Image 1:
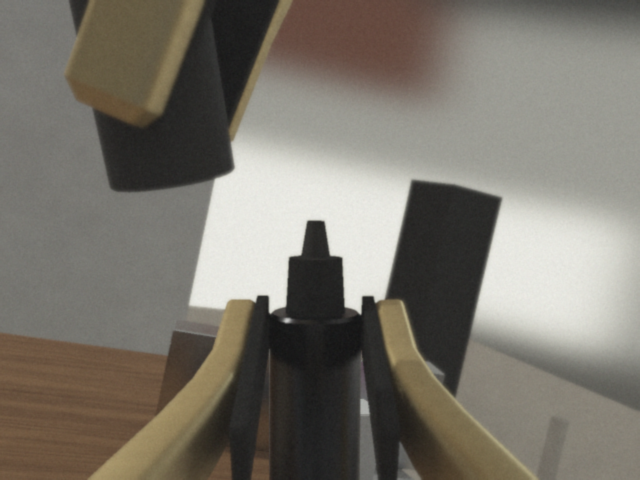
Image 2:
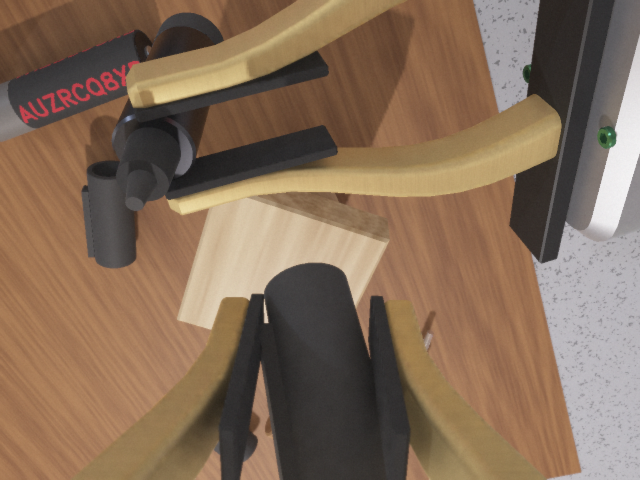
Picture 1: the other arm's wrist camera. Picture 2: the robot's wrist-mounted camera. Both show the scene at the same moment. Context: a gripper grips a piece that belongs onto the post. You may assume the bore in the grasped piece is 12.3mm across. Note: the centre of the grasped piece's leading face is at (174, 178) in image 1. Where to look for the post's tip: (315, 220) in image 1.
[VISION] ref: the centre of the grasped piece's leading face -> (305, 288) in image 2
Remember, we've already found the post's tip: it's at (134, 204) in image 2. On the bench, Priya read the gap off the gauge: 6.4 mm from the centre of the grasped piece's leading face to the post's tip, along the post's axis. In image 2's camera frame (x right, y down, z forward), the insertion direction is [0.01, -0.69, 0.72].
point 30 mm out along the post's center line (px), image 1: (316, 51)
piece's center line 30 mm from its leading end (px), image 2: (340, 438)
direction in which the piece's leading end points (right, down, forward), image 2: [-0.20, -0.75, 0.63]
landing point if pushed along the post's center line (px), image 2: (306, 264)
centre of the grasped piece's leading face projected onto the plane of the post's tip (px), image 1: (174, 227)

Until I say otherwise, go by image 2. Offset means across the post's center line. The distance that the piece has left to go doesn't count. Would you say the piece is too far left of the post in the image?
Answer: No

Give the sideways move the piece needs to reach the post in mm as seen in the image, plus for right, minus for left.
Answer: -33.8 mm

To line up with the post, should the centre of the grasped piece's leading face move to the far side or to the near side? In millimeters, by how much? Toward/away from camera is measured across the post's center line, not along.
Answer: near side, 7.6 mm

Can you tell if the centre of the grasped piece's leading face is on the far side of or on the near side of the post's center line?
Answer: far side

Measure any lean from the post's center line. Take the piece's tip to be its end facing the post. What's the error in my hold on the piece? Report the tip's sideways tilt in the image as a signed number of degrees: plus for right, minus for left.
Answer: -13°

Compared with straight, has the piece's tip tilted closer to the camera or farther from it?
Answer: Closer to the camera.
